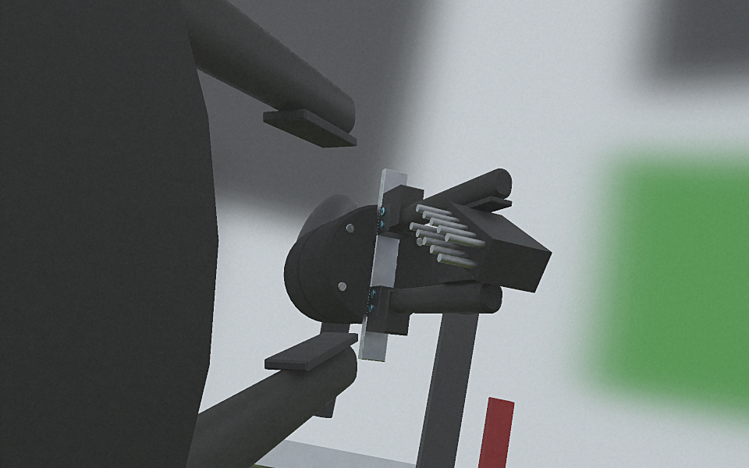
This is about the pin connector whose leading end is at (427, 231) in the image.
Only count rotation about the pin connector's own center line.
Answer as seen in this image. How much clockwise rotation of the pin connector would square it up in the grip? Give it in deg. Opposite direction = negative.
-29
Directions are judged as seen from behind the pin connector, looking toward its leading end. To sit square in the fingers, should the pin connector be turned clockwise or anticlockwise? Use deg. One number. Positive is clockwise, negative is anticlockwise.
29
